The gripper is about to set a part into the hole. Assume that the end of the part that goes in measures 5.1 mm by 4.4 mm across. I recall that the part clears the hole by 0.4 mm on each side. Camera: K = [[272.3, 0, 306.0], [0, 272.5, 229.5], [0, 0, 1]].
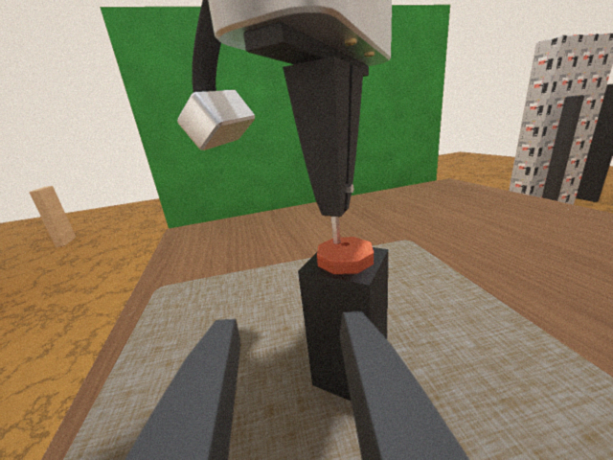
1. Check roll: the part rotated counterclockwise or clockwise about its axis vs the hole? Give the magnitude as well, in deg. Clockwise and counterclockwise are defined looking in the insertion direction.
Can't tell exactly from this view: probably between 41° clockwise and 16° counterclockwise. I'd look again from closer, or from another side.
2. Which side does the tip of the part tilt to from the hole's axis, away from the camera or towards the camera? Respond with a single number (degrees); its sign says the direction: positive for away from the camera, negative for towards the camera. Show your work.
Tip at (337, 242)
10 mm back along its center line: (335, 228)
If it were straight, that would be at (336, 228)
The difference has a component of 0.2 px away from the camera
At about 0.6 px/mm, that's 0.2 / 0.6 = 0.3 mm
Its upper end leans asin(0.3 / 10) = 2° that way, so its tip points towards the camera
Final answer: -2
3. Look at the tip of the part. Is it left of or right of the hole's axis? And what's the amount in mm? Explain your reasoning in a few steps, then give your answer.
Tip at (337, 242), hole at (345, 244)
Gap along the axis ≈ 0.2 mm
Pushed straight in, it lands at (337, 243)
Its miss has a component of 8.2 px left
Scale that way ≈ 1.6 px/mm
Offset = 8.2 / 1.6 = 5.1 mm
Final answer: 5.1 mm left
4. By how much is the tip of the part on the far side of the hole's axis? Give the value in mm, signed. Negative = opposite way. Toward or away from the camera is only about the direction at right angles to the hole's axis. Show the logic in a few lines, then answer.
Tip at (337, 242), hole at (345, 244)
Gap along the axis ≈ 0.2 mm
Pushed straight in, it lands at (337, 243)
Its miss has a component of 1.4 px away from the camera
Scale that way ≈ 0.68 px/mm
Offset = 1.4 / 0.68 = 2.1 mm
Final answer: 2.1
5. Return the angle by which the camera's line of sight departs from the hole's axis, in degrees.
65
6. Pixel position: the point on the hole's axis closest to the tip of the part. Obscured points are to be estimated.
(345, 243)
